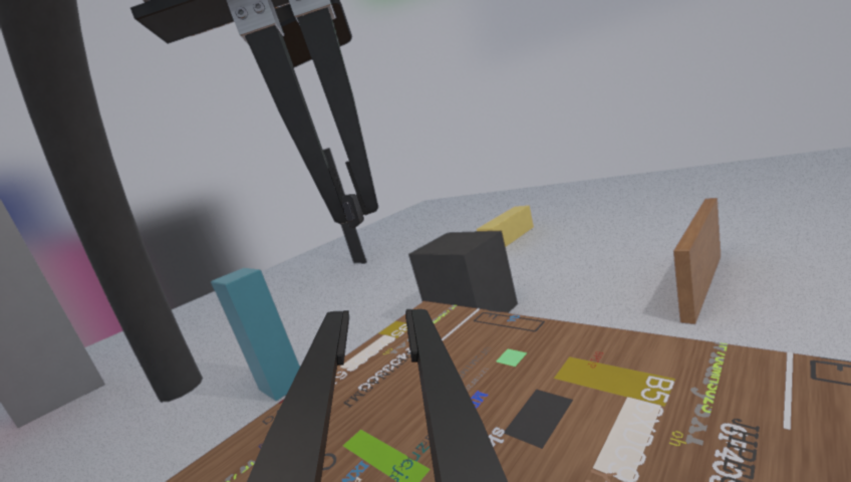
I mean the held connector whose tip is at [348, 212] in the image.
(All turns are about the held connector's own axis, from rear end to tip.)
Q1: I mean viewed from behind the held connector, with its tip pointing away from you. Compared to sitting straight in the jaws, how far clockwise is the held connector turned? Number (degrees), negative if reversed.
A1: -4.3
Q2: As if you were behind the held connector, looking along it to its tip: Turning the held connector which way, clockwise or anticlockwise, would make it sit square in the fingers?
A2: clockwise
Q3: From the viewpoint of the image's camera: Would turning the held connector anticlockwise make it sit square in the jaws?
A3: yes
